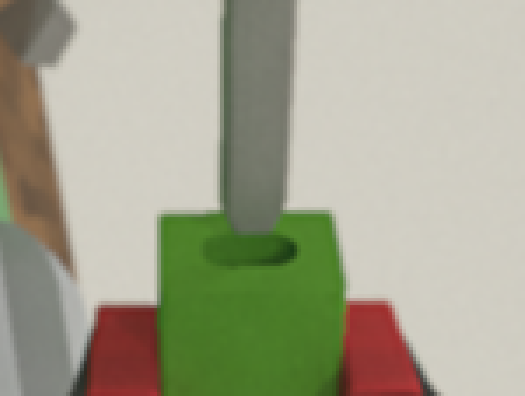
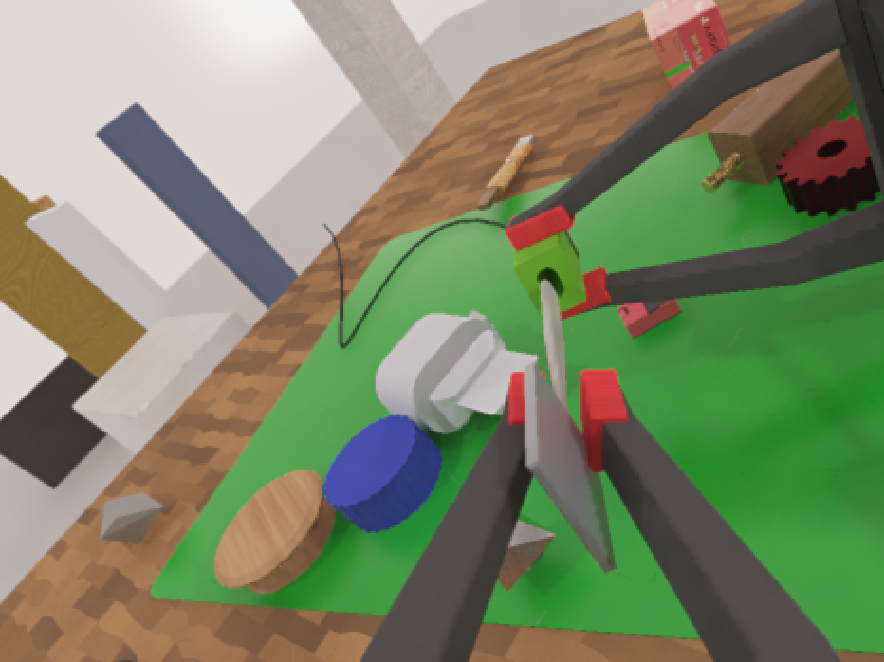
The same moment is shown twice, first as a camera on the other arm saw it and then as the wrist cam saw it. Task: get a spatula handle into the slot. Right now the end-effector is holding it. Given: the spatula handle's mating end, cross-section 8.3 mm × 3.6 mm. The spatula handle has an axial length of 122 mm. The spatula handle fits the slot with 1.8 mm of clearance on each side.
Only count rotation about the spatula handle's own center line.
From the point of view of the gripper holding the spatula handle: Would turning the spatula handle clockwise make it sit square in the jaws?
yes
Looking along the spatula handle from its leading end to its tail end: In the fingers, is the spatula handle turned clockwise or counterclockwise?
clockwise
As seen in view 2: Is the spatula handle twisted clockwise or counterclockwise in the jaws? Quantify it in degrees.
counterclockwise, 29.7°
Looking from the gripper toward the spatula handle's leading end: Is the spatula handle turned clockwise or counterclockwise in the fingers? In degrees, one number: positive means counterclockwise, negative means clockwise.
+29.7
